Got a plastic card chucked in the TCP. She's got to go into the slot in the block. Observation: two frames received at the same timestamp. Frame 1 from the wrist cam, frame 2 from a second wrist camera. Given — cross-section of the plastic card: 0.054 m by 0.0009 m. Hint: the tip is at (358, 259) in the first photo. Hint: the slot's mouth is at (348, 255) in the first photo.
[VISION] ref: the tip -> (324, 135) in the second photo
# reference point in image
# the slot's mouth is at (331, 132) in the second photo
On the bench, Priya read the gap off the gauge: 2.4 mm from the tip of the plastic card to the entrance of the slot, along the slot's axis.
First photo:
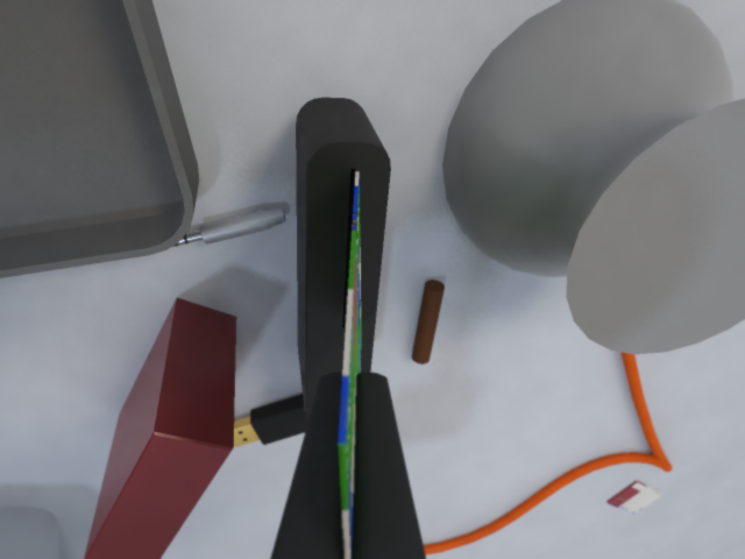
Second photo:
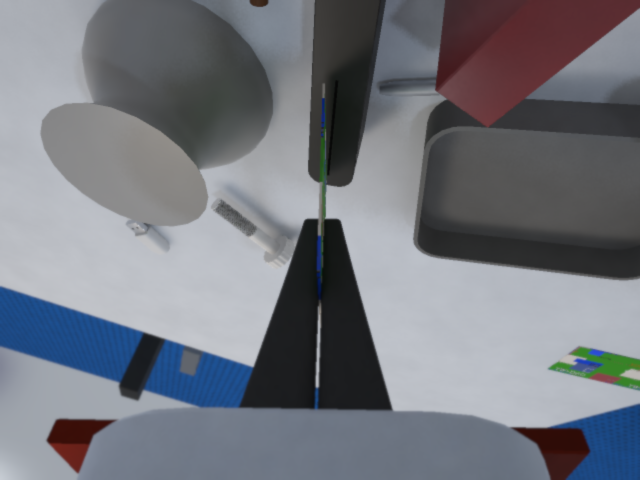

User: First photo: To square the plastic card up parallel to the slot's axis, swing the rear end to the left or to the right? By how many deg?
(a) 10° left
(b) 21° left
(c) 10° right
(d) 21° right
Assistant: c

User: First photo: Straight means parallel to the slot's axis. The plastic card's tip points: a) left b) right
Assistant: b

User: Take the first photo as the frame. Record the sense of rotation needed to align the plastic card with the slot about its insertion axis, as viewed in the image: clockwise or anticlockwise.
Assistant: clockwise

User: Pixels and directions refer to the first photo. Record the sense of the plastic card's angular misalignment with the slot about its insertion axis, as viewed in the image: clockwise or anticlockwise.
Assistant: anticlockwise

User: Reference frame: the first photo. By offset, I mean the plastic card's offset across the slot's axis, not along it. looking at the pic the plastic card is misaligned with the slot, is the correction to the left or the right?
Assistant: to the left

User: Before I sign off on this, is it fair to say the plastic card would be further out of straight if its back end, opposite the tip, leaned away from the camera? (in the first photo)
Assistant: No

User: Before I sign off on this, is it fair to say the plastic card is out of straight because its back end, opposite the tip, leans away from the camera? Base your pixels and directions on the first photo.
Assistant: No

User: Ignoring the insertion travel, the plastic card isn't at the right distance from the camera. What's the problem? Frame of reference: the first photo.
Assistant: It's too far from the camera.

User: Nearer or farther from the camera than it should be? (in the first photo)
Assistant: farther
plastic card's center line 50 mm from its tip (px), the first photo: (354, 387)
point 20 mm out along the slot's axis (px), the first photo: (360, 297)
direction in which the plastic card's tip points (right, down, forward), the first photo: [0.00, -0.57, 0.82]
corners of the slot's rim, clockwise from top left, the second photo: (335, 82), (338, 82), (329, 174), (326, 173)
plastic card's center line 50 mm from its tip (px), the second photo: (322, 226)
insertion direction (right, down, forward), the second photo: [0.21, -0.79, 0.57]
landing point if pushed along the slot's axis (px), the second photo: (325, 132)
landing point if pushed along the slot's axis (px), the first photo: (357, 254)

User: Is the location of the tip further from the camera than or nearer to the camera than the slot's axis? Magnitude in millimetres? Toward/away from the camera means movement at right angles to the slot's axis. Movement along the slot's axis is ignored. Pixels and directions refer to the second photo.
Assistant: further, 0.6 mm

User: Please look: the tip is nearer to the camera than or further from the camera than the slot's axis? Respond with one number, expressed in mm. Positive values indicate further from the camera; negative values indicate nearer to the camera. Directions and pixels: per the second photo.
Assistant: 0.6

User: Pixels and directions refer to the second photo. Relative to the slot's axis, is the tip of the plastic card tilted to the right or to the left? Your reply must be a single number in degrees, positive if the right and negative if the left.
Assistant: -11

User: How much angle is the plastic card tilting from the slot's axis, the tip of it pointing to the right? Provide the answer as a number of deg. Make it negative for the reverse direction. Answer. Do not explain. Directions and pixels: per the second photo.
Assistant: -11
